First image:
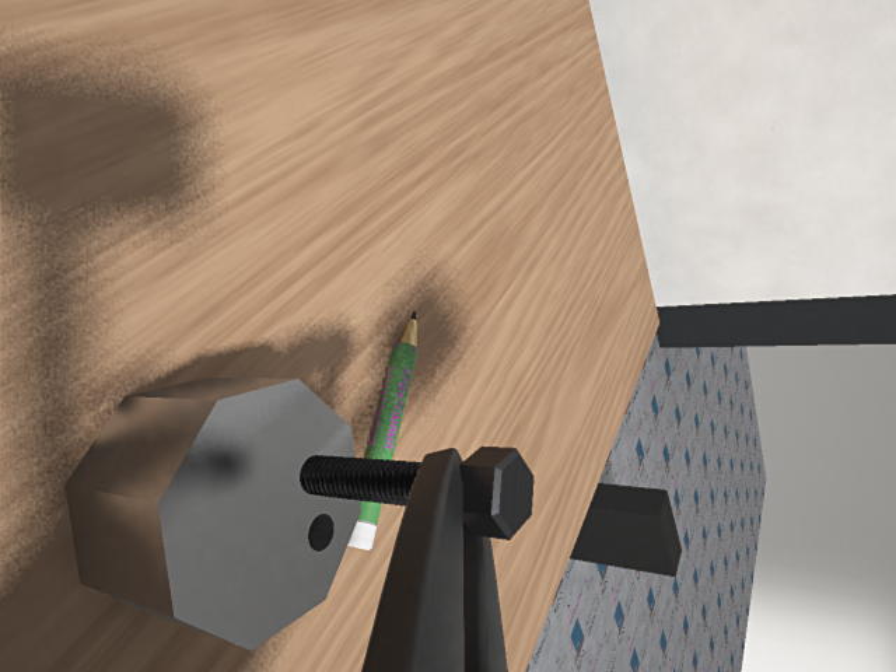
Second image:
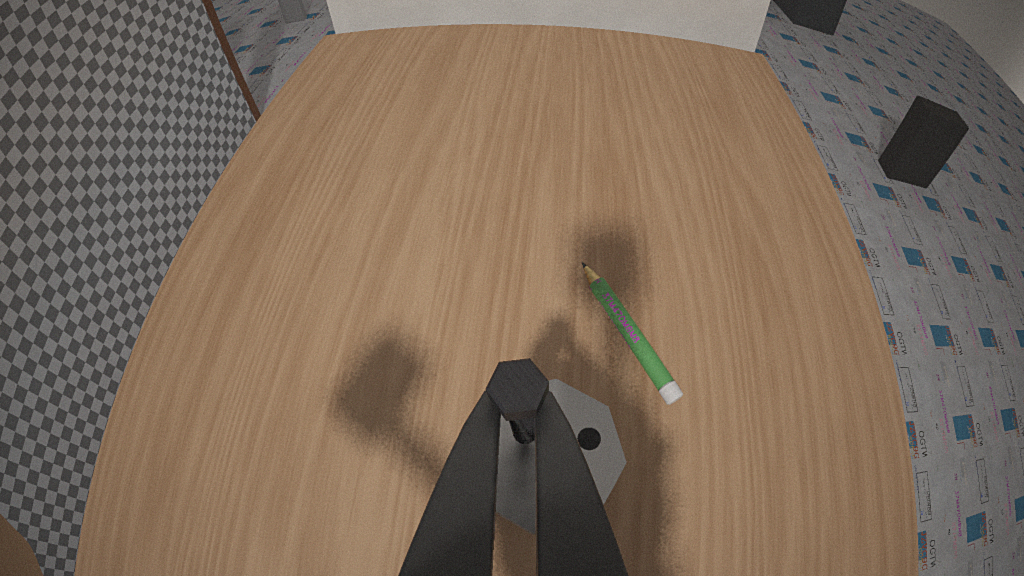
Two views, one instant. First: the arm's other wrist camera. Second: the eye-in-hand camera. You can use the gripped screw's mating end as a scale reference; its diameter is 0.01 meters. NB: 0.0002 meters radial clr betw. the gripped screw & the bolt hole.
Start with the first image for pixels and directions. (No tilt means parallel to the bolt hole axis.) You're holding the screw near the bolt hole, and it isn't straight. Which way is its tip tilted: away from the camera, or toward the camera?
away

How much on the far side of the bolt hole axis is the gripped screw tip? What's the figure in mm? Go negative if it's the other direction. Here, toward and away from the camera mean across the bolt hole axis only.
-23.6

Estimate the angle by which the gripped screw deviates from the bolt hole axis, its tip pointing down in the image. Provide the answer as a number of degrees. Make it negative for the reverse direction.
1
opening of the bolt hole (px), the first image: (321, 532)
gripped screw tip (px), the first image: (313, 474)
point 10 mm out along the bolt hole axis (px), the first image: (347, 537)
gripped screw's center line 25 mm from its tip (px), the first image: (390, 481)
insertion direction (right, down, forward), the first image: [-0.83, 0.04, 0.55]
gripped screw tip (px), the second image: (525, 432)
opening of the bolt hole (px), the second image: (589, 438)
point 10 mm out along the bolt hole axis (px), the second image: (592, 433)
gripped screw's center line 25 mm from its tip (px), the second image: (522, 415)
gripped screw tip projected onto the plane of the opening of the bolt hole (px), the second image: (525, 441)
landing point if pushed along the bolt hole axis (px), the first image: (271, 469)
